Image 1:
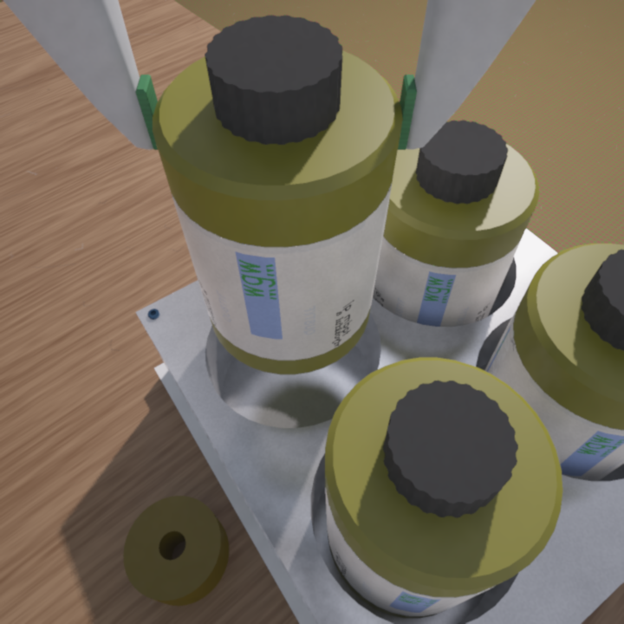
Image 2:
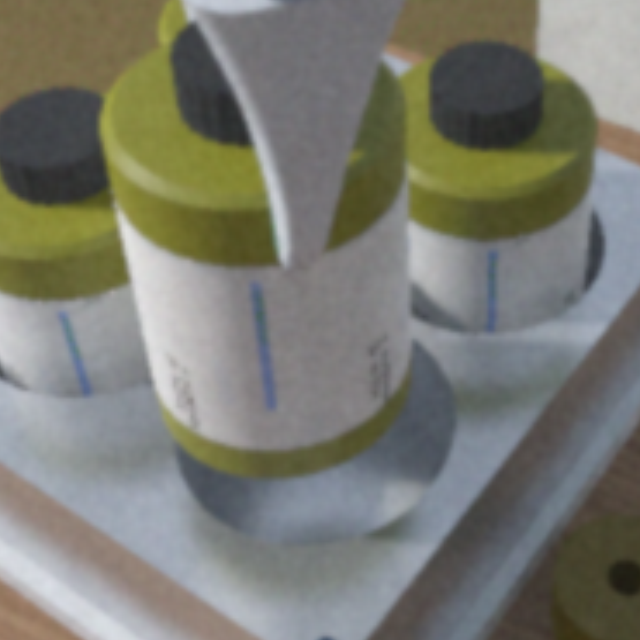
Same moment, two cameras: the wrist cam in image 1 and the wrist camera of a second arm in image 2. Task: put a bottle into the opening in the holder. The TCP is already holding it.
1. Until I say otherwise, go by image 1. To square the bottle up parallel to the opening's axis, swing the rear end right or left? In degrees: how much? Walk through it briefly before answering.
Leading end at x=290, y=306
50 mm back along its center line: x=283, y=203
If it were straight, that would be at x=277, y=200
The difference has a component of 5.5 px right
At about 3.67 px/mm, that's 5.5 / 3.67 = 1.5 mm
Its rear end leans asin(1.5 / 50) = 2° that way, so its leading end points left
So: left, 2°
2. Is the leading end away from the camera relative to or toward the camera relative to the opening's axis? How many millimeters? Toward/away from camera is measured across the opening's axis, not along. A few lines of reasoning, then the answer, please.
Image 1: leading end at x=290, y=306, opening at x=292, y=344
Image 2: leading end at x=287, y=381, opening at x=317, y=419
Let g be the gap along the axis, d the offset away from image 1's camera, and s the offset to the right in image 1
s ≈ 0.8 mm
In image 1 it looks 13.7 mm out along the axis: 0.52 g + 0.86 d = 13.7
In image 2 it looks 9.5 mm out along the axis: 0.59 g - 0.25 d + 0.77 s = 9.5
Solving: g = 17.4 mm, d = 5.4 mm
So: away, 5.4 mm
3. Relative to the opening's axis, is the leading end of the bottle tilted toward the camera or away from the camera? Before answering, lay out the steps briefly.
Leading end at x=290, y=306
50 mm back along its center line: x=283, y=203
If it were straight, that would be at x=277, y=200
The difference has a component of 3.7 px toward the camera
At about 2.57 px/mm, that's 3.7 / 2.57 = 1.4 mm
Its rear end leans asin(1.4 / 50) = 2° that way, so its leading end points away from the camera
So: away
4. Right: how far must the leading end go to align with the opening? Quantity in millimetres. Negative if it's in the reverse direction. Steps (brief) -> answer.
Leading end at x=290, y=306, opening at x=292, y=344
Gap along the axis ≈ 17.4 mm
Pushed straight in, it lands at x=293, y=332
Its miss has a component of 2.0 px right
Scale that way ≈ 2.65 px/mm
Offset = 2.0 / 2.65 = 0.8 mm
So: -0.8
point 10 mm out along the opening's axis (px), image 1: x=291, y=330
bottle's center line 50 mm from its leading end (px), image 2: x=268, y=219
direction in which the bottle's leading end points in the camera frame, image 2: [-0.05, 0.76, 0.65]
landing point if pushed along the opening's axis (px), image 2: x=294, y=426
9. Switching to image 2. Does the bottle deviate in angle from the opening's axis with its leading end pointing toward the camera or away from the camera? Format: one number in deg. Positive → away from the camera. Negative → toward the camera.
-2
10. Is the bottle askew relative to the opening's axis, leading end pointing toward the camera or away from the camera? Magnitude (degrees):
toward, 2°
